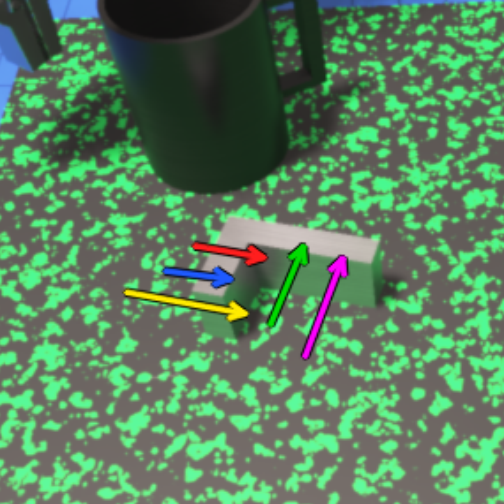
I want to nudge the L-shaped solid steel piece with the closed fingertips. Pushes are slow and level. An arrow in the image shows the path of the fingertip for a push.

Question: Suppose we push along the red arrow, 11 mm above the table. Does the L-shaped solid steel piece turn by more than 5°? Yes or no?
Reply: Yes
